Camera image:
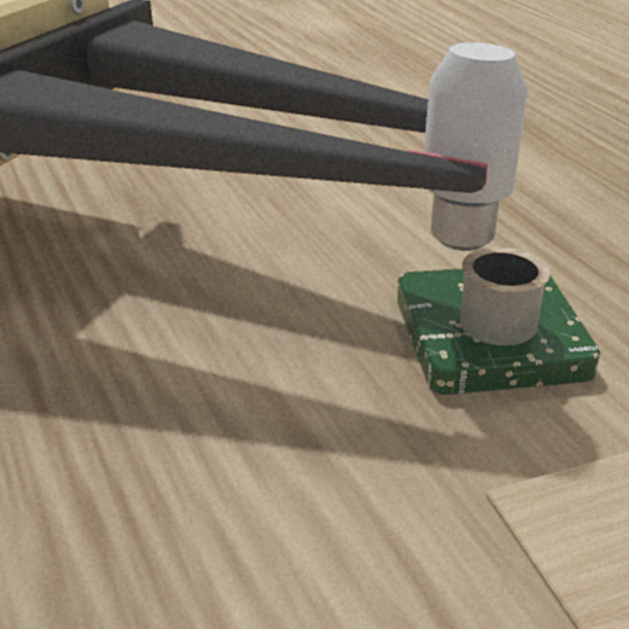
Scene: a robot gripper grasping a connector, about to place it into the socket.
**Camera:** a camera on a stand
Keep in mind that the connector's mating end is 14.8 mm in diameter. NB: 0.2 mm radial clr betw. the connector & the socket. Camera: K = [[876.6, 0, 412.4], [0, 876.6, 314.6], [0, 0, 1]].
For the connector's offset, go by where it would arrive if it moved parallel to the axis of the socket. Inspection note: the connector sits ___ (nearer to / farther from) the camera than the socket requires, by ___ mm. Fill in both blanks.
Farther from, 2 mm
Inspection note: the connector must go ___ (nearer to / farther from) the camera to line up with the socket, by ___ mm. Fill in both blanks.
Nearer to, 2 mm
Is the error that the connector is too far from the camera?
Yes
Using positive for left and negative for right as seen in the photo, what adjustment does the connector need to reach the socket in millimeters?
-11 mm
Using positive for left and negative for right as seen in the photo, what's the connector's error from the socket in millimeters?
+11 mm
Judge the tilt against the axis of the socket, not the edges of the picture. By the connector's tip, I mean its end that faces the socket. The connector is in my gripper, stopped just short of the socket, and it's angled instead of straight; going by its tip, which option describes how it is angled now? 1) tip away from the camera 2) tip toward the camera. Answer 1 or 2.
2
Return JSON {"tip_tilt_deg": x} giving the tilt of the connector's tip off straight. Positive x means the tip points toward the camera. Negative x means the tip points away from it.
{"tip_tilt_deg": 2}
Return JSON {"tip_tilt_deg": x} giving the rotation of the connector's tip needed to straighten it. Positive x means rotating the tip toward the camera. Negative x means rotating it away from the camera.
{"tip_tilt_deg": -2}
